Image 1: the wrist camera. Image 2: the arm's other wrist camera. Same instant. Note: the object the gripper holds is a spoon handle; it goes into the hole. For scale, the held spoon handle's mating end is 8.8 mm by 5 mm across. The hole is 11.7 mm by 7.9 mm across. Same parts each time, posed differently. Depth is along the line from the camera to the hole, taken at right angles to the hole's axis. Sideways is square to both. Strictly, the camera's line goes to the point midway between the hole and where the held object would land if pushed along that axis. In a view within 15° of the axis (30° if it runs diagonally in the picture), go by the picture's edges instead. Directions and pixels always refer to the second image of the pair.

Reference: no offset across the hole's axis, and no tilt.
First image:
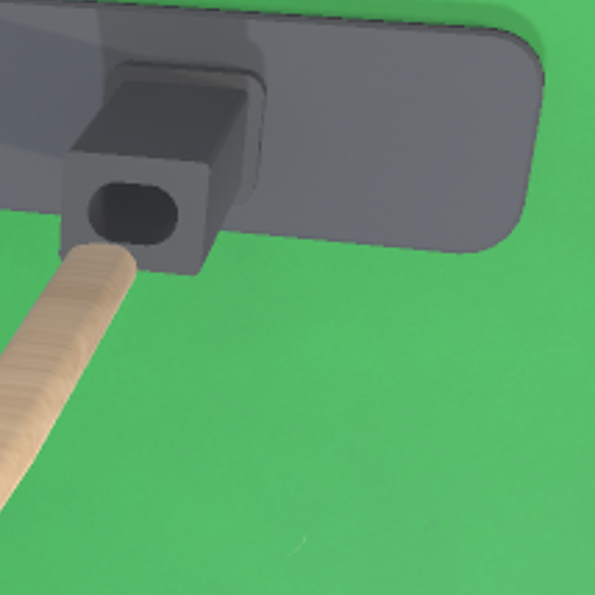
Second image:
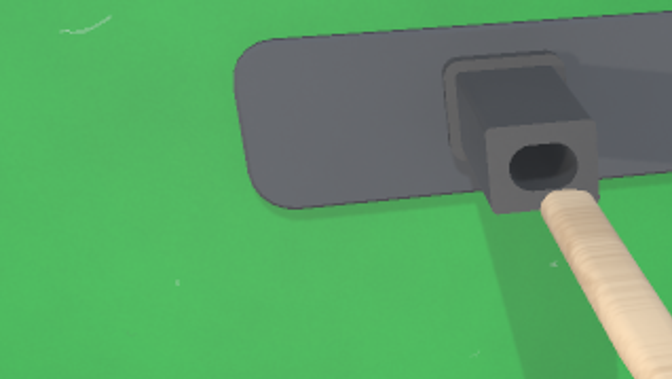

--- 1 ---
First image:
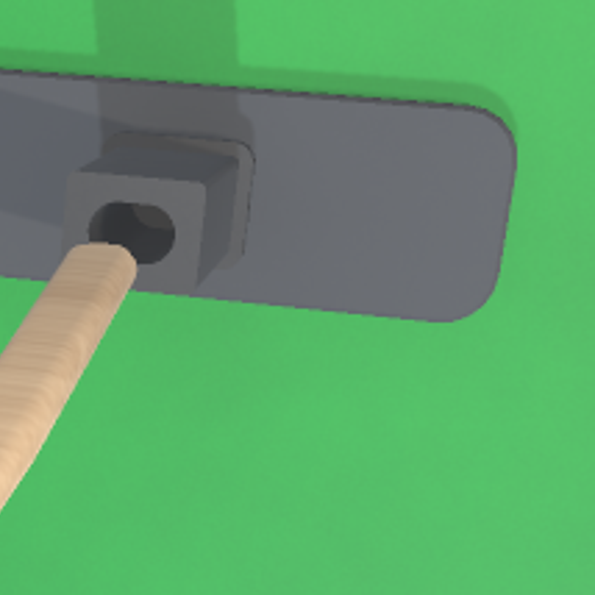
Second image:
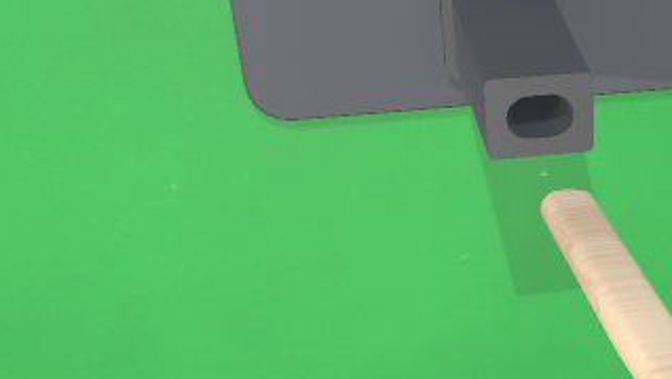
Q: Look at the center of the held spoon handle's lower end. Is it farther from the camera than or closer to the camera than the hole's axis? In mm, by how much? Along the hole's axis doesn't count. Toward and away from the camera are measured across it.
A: 0 mm
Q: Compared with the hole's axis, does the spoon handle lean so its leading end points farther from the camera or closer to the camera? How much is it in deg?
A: Farther, 10 degrees
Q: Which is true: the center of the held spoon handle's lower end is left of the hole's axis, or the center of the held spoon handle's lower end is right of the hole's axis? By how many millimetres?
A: Left, 2 mm
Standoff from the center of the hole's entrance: 26 mm

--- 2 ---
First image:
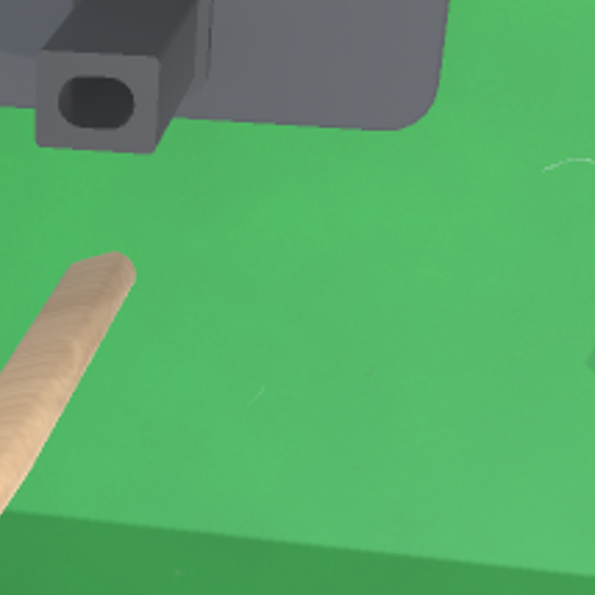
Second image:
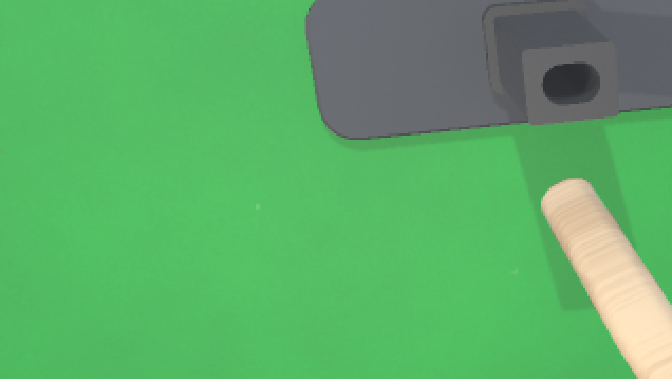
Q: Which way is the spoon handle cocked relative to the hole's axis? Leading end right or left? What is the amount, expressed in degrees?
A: 0 degrees
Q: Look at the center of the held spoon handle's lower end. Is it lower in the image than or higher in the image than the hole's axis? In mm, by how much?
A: Lower, 2 mm
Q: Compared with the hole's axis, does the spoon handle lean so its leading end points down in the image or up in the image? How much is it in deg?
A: Up, 3 degrees
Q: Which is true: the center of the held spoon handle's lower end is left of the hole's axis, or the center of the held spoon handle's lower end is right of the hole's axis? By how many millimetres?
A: Left, 15 mm
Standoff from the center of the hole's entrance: 66 mm

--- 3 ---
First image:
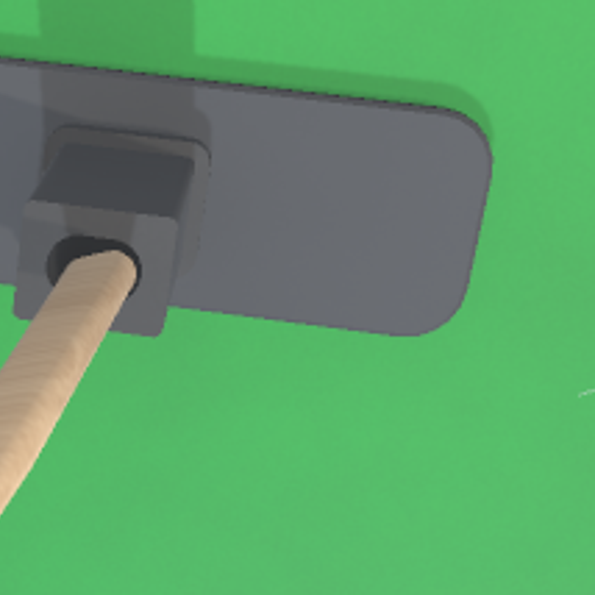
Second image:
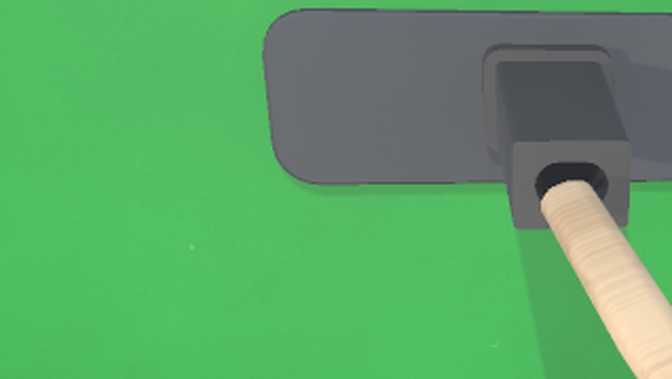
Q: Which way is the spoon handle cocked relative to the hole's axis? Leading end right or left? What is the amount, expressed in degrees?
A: Left, 6 degrees
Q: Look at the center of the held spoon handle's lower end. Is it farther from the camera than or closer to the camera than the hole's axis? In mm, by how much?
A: Farther, 1 mm
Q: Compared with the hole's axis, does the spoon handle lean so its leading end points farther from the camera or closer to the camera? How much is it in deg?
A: Farther, 4 degrees
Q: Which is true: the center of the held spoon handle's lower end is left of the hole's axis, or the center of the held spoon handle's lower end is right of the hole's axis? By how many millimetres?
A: Left, 2 mm
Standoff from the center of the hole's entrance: 0 mm

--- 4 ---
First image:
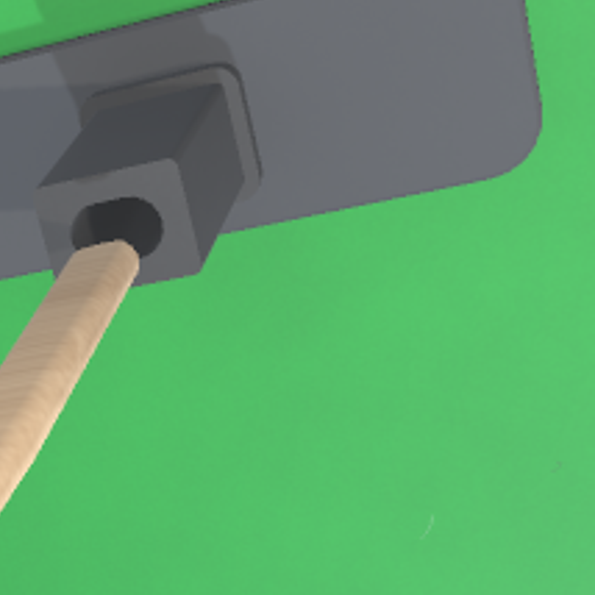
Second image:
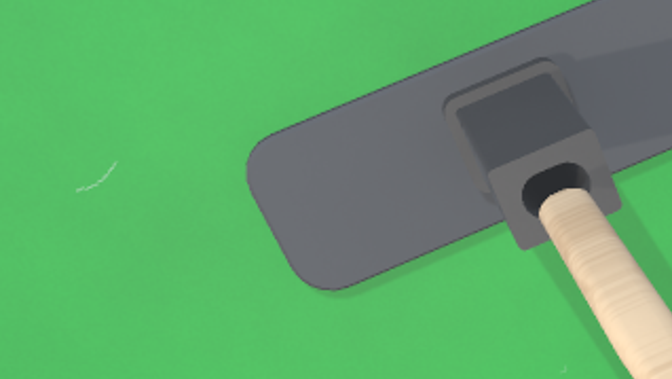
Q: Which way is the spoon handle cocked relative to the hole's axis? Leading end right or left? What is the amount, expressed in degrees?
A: 0 degrees
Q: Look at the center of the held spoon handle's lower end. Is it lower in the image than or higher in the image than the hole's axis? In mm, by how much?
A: Higher, 1 mm
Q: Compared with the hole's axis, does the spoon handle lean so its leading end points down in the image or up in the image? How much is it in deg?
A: Down, 1 degree
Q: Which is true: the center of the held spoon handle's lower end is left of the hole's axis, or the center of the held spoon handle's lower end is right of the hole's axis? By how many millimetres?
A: Left, 1 mm
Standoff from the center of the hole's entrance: 7 mm

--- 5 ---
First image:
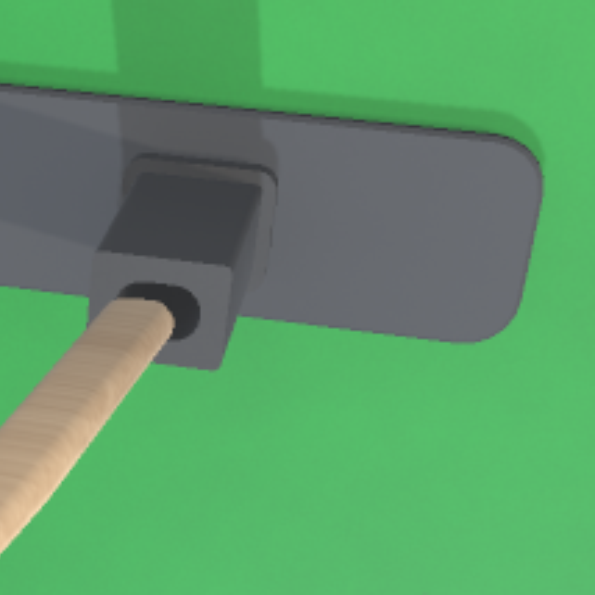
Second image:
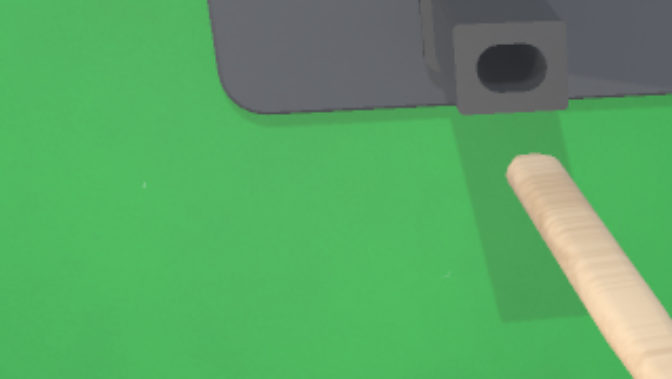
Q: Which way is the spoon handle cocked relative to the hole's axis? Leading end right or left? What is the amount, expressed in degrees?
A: Left, 3 degrees
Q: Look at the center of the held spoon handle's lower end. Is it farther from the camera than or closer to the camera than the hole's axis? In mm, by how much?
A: Farther, 7 mm
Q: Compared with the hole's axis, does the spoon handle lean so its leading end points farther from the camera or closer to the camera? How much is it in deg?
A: Closer, 5 degrees
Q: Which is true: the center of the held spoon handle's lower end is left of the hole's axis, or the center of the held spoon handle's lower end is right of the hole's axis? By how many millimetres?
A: Left, 5 mm
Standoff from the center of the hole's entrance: 23 mm
